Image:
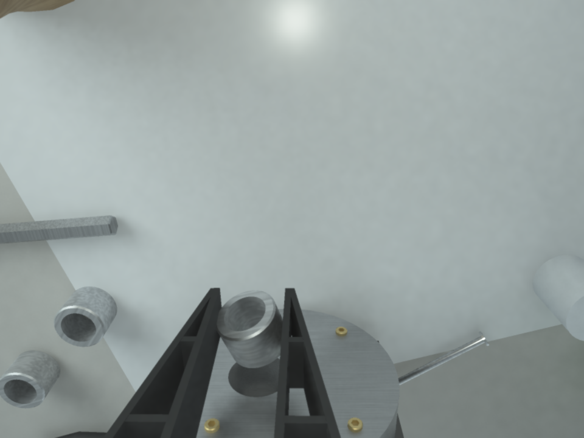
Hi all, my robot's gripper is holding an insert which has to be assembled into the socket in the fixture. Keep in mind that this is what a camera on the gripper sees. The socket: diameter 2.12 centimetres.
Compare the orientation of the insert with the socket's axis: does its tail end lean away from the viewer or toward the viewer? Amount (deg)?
toward, 12 degrees
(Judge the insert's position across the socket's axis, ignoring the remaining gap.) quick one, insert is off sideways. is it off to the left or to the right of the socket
to the right
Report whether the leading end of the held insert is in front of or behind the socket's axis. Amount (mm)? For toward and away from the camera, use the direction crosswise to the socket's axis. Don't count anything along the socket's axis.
in front, 0.2 mm
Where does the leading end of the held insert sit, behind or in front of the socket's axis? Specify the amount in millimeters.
in front, 0.2 mm
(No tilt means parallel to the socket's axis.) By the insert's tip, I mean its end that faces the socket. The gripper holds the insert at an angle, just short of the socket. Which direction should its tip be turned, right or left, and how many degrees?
Left, 17 degrees
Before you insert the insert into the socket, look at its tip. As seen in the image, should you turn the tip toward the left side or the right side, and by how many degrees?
The left side, 17 degrees
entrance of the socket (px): (258, 374)
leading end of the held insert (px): (259, 341)
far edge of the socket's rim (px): (257, 354)
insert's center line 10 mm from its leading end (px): (249, 322)
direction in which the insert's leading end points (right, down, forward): [0.28, 0.76, 0.59]
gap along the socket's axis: 14.3 mm
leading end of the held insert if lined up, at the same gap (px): (256, 341)
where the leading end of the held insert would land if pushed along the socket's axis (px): (261, 374)
